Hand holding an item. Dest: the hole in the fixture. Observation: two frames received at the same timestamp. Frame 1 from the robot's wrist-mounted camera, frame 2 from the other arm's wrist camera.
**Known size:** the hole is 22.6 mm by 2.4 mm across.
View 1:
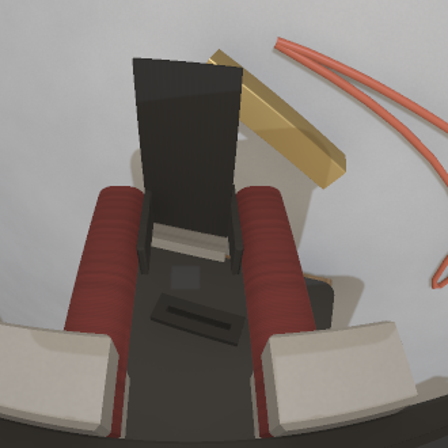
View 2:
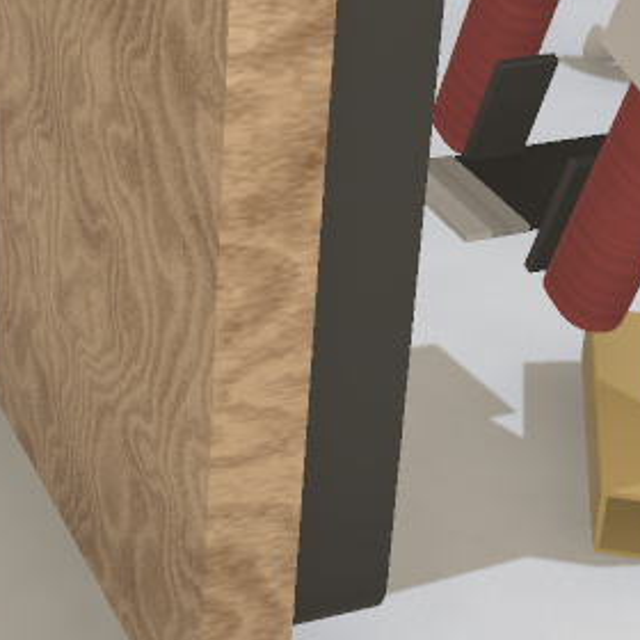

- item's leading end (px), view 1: [187, 252]
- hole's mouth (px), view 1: [198, 317]
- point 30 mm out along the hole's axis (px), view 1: [199, 265]
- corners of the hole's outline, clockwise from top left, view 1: [168, 305], [231, 323], [229, 329], [165, 310]
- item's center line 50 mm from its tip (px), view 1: [185, 83]
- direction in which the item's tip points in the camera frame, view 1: [0.00, 0.78, 0.62]
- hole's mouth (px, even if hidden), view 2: [251, 224]
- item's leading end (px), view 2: [426, 202]
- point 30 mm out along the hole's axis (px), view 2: [450, 193]
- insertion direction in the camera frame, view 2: [-0.95, 0.13, -0.28]
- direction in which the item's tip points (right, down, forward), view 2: [-0.95, 0.13, -0.28]
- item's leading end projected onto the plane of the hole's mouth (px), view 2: [235, 232]
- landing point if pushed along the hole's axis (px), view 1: [187, 305]
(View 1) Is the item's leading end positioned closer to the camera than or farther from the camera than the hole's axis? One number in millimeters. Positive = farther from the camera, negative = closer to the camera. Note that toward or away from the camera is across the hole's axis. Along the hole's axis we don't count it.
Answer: 4.9
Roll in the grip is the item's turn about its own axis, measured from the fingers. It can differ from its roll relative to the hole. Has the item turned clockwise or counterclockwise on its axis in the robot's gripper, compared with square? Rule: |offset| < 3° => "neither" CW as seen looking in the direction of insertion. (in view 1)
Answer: clockwise
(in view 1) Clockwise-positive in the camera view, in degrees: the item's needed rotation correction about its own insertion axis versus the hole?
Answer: 4°
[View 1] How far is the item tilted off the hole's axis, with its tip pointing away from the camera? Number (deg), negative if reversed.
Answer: 0
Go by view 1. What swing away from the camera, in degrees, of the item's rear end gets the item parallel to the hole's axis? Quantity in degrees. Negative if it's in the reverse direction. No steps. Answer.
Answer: 0
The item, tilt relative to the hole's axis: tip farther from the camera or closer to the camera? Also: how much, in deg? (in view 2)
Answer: 0°
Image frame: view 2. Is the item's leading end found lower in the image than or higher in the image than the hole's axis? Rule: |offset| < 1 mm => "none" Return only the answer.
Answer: none
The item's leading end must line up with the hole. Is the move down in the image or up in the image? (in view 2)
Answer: up
